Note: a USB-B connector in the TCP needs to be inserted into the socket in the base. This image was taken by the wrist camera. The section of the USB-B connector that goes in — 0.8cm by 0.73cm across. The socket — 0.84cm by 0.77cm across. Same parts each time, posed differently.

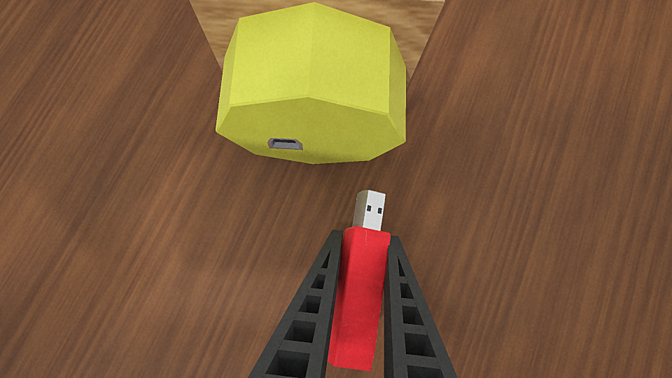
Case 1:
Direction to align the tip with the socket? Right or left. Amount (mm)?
28 mm left
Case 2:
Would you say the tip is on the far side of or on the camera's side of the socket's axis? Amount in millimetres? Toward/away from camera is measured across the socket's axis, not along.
8 mm to the far side
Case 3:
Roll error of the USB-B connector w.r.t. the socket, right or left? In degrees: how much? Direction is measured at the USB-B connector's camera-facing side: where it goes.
13° right
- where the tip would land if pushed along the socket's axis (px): [373, 156]
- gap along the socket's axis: 12 mm

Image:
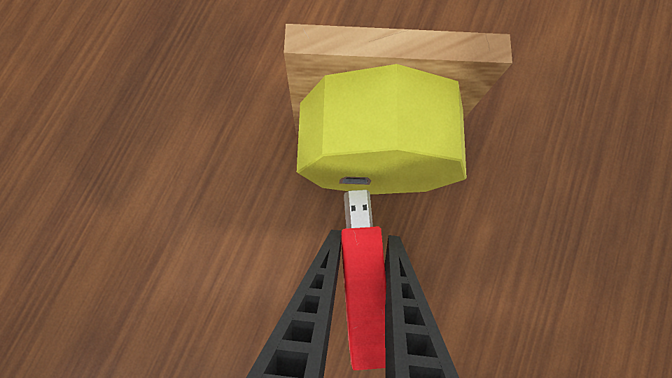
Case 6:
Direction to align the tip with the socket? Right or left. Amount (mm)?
1 mm left
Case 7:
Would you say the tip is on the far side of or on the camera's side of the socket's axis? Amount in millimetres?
7 mm to the camera's side
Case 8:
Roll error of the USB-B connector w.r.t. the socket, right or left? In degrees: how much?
1° left
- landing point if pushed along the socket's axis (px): [357, 175]
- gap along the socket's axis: 6 mm

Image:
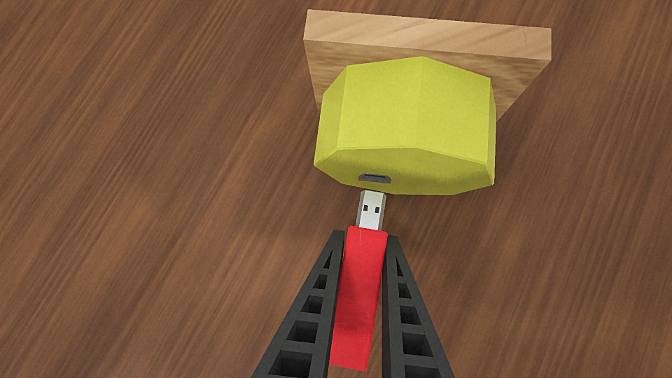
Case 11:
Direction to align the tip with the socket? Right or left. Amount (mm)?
0 mm
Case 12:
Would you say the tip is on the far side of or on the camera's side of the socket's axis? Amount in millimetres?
1 mm to the camera's side
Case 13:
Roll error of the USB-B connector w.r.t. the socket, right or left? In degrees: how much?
0°
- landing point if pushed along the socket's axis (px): [375, 177]
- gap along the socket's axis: 5 mm

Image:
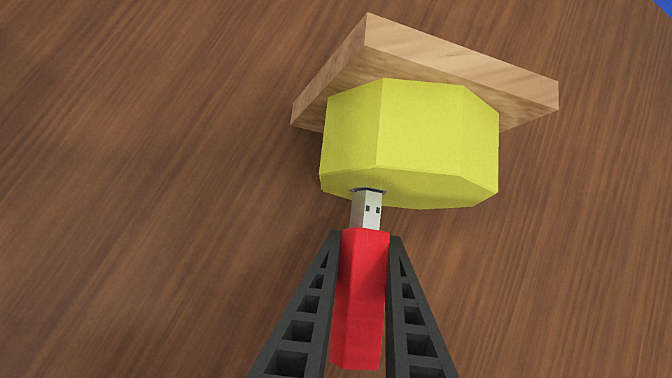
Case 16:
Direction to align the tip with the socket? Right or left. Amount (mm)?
0 mm
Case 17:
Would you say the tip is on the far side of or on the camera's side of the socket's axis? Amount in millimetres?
0 mm
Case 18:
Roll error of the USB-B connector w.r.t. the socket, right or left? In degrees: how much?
0°
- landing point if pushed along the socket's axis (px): [369, 191]
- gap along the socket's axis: 1 mm

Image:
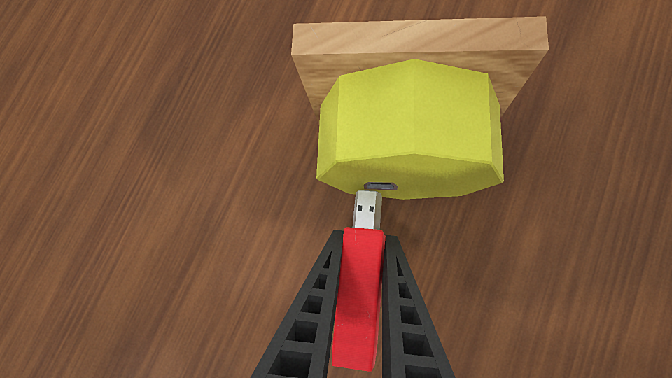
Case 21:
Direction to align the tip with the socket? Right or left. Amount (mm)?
4 mm right
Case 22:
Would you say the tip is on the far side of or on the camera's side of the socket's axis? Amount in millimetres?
0 mm
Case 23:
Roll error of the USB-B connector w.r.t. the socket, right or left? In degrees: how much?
5° left
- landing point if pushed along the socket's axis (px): [368, 185]
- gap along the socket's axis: 2 mm

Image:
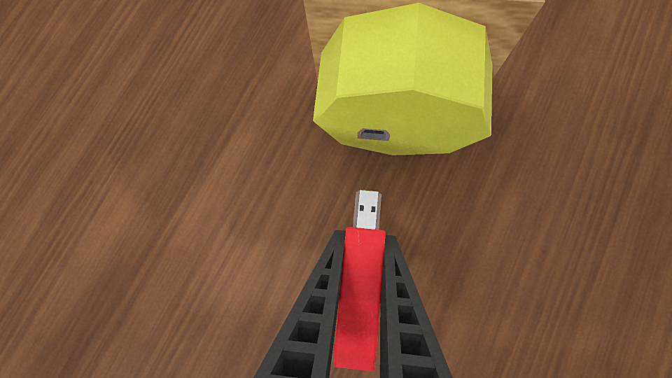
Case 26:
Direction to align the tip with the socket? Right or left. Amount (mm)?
0 mm
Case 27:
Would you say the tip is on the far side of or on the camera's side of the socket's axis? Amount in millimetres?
0 mm
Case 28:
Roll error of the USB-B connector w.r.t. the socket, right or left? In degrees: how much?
0°
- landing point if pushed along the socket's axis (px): [373, 134]
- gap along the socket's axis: 20 mm

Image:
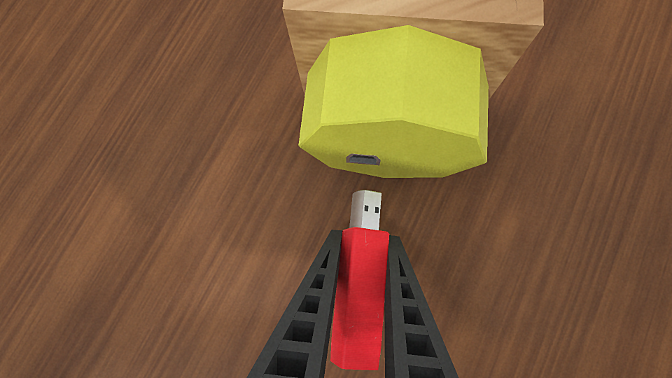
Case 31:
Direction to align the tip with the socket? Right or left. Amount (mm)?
3 mm left
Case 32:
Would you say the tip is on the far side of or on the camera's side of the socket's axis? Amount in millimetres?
5 mm to the far side
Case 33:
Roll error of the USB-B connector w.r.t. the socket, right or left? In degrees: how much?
21° right
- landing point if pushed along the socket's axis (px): [371, 164]
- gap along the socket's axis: 9 mm

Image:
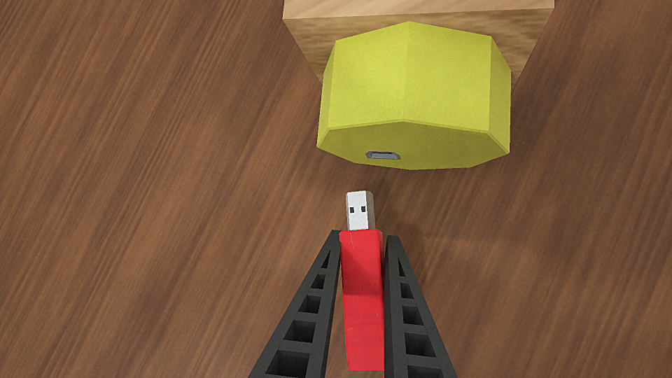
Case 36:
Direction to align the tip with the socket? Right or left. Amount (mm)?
7 mm right
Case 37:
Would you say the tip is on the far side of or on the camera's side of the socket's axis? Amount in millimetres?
3 mm to the far side
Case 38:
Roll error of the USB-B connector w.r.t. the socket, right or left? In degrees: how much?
1° left
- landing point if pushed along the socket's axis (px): [361, 156]
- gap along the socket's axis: 12 mm
